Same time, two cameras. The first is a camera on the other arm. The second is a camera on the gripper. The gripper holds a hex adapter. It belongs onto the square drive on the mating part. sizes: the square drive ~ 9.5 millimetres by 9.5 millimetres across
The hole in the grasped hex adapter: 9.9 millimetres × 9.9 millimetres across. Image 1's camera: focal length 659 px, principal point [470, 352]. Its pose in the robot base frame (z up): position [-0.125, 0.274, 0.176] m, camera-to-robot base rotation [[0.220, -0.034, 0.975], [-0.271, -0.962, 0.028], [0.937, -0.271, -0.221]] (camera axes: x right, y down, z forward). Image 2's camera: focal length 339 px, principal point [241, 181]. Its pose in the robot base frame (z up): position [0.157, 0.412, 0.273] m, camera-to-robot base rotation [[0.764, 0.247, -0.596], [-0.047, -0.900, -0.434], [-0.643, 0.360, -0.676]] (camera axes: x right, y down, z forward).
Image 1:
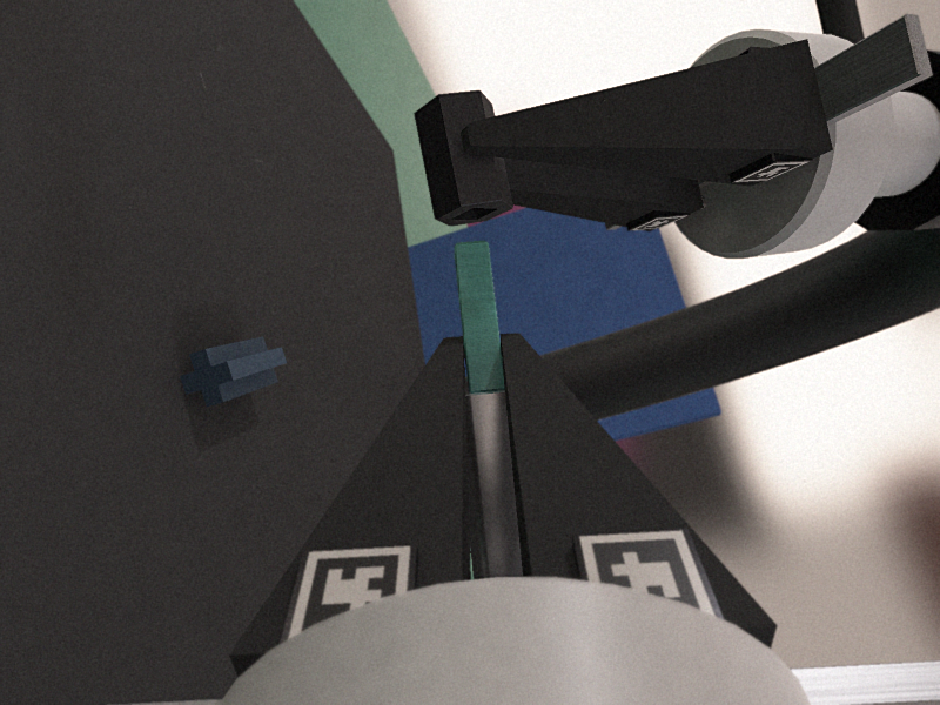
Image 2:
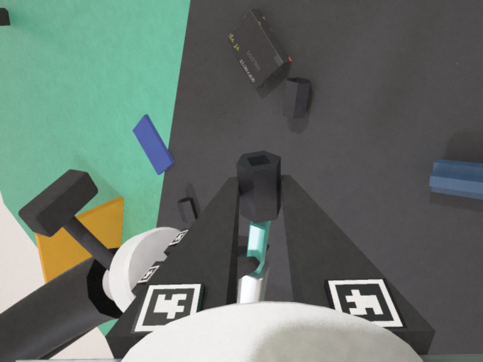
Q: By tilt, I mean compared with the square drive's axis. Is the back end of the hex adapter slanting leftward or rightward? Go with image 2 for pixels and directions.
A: It slants leftward.
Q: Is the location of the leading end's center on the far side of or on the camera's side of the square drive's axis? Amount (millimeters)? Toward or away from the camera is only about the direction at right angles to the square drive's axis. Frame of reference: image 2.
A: 2.1 mm to the camera's side
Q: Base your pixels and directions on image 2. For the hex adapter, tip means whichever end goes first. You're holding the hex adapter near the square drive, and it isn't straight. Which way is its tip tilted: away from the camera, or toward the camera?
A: toward
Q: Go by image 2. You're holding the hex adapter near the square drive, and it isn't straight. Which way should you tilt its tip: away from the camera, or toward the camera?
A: away
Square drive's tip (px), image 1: [470, 246]
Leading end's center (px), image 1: [474, 214]
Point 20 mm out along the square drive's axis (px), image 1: [463, 181]
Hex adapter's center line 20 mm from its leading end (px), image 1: [461, 146]
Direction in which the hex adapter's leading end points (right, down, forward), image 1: [0.19, 0.98, -0.05]
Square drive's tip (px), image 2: [260, 220]
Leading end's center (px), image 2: [260, 211]
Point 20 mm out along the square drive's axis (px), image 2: [263, 194]
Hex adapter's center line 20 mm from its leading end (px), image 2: [259, 179]
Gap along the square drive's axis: 9.6 mm
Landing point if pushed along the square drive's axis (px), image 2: [259, 223]
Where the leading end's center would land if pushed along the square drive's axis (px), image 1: [478, 245]
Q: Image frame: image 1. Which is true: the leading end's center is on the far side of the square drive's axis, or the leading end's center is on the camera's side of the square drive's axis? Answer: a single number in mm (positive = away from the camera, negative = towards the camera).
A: 0.2
